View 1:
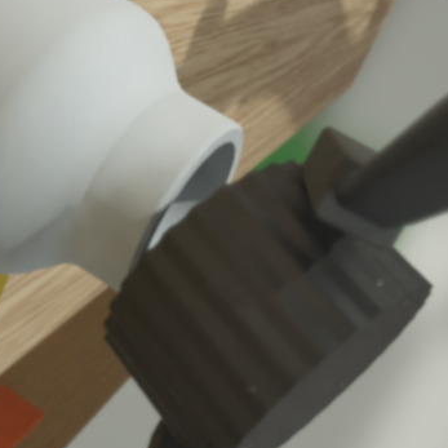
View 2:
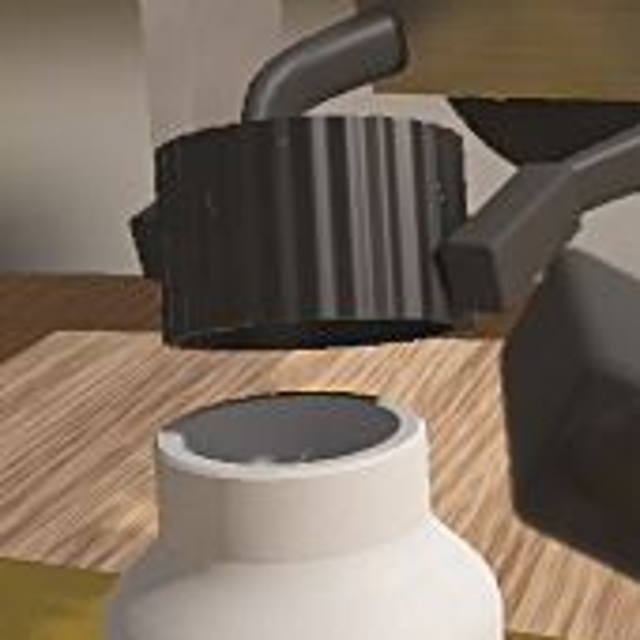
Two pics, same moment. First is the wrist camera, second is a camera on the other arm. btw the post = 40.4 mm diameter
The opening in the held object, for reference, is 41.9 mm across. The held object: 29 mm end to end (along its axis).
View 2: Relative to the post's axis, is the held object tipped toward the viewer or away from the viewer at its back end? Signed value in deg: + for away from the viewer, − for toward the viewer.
20.3

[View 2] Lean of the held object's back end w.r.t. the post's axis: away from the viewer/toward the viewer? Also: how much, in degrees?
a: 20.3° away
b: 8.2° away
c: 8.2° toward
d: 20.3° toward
a

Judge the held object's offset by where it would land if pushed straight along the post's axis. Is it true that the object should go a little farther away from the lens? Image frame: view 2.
No

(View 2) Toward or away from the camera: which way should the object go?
Toward the camera

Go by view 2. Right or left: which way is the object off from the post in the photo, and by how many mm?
Right, 5 mm

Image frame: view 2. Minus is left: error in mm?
5 mm
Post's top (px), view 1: (190, 214)
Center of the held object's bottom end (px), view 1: (217, 261)
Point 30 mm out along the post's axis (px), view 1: (322, 295)
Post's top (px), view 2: (289, 428)
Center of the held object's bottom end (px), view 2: (319, 335)
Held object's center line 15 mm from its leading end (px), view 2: (314, 238)
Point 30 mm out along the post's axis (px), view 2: (275, 229)
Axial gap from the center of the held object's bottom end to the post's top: 11 mm
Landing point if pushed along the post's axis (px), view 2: (323, 406)
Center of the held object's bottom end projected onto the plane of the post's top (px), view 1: (166, 229)

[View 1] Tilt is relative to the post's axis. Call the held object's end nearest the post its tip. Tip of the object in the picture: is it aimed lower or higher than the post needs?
higher
